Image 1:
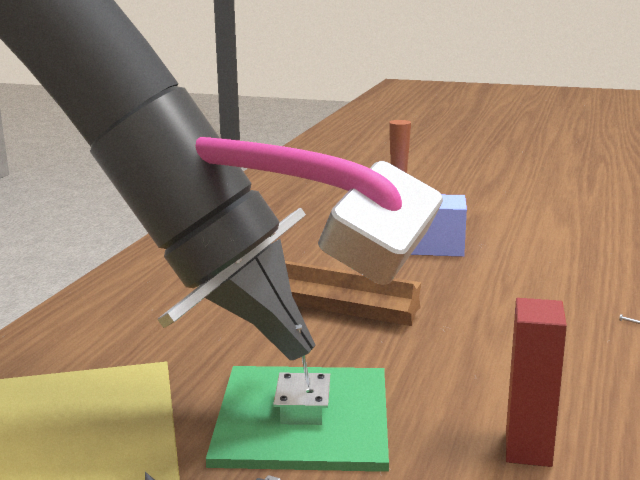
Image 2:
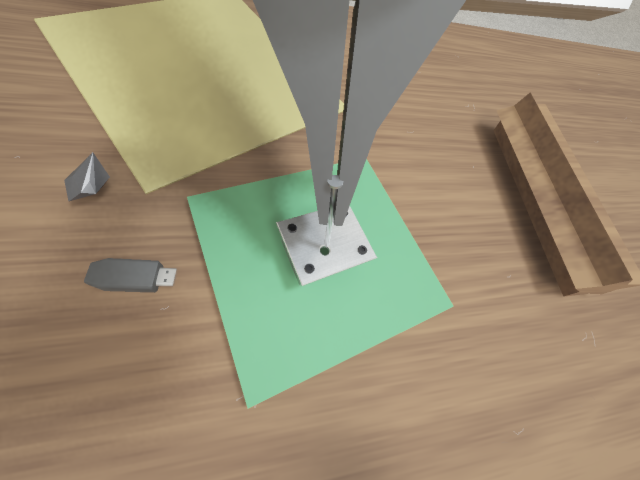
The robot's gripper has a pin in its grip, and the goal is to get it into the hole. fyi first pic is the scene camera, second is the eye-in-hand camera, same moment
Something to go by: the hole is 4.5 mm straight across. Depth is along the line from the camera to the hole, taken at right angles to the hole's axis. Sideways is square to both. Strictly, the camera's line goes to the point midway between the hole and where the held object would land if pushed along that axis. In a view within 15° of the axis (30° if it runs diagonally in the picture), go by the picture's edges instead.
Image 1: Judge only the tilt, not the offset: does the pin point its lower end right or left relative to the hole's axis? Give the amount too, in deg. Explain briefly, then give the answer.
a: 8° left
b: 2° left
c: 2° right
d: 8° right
Lower end at [309, 387]
30 mm back along its center line: [301, 344]
If it were straight, that would be at [308, 341]
The difference has a component of 7.4 px left
At about 1.75 px/mm, that's 7.4 / 1.75 = 4.2 mm
Its rear end leans asin(4.2 / 30) = 8° that way, so its lower end points right
Answer: d

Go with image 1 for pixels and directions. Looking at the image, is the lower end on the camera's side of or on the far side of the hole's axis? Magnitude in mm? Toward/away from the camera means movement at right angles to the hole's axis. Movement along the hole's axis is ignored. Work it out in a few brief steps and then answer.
Image 1: lower end at [309, 387], hole at [309, 390]
Image 2: lower end at [326, 247], hole at [324, 250]
Let g be the gap along the axis, d the offset away from image 1's camera, and s the offset to the right in image 1
s ≈ -0.4 mm
In image 1 it looks 1.8 mm out along the axis: 0.87 g + 0.5 d = 1.8
In image 2 it looks 0.0 mm across the axis (right is positive): 0.6 d + 0.8 s = 0.0
Solving: g = 1.8 mm, d = 0.5 mm
Answer: far side, 0.5 mm

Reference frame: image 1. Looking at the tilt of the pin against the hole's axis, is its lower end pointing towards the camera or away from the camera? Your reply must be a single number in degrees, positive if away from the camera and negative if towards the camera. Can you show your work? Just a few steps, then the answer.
Lower end at [309, 387]
30 mm back along its center line: [301, 344]
If it were straight, that would be at [308, 341]
The difference has a component of 2.0 px towards the camera
At about 0.8 px/mm, that's 2.0 / 0.8 = 2.5 mm
Its rear end leans asin(2.5 / 30) = 5° that way, so its lower end points away from the camera
Answer: 5

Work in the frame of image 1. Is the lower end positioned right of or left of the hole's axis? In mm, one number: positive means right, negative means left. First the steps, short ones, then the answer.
Lower end at [309, 387], hole at [309, 390]
Gap along the axis ≈ 1.8 mm
Pushed straight in, it lands at [309, 390]
Its miss has a component of 0.7 px left
Scale that way ≈ 1.71 px/mm
Offset = 0.7 / 1.71 = 0.4 mm
Answer: -0.4
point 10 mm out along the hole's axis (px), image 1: [309, 375]
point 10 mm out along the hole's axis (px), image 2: [329, 240]
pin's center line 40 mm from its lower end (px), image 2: [334, 185]
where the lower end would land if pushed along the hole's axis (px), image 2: [325, 249]

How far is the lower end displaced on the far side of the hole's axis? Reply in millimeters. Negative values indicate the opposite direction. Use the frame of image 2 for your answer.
0.6
